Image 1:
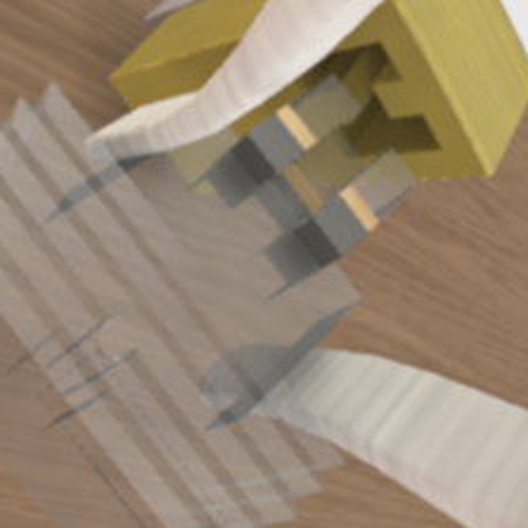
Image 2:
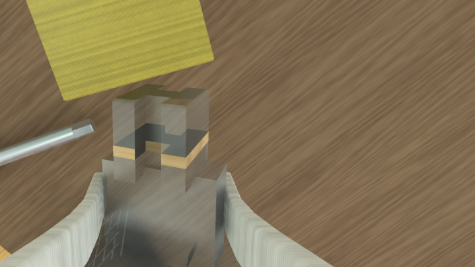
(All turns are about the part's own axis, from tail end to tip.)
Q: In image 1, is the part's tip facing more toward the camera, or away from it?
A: away
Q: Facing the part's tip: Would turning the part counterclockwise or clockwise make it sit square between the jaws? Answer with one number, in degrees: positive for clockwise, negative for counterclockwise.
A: -23.0
